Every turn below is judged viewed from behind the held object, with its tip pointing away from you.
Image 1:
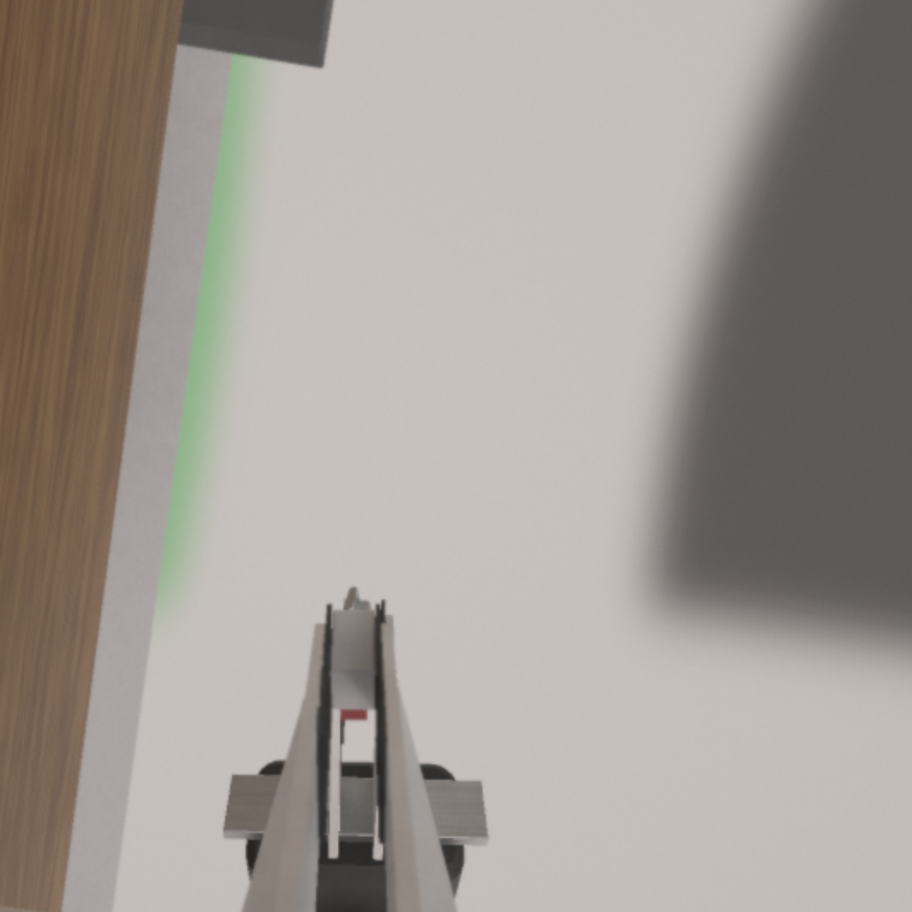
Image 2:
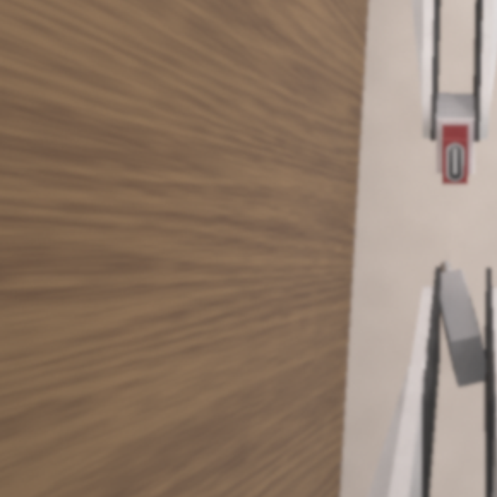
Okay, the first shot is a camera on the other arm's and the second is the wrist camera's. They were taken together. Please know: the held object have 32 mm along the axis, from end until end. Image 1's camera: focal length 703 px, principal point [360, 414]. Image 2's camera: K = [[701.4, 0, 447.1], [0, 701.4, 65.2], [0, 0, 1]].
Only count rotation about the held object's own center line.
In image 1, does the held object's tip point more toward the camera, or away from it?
Toward

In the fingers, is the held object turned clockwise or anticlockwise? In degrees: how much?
Anticlockwise, 9 degrees

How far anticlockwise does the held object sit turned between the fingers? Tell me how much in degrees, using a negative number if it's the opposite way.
9
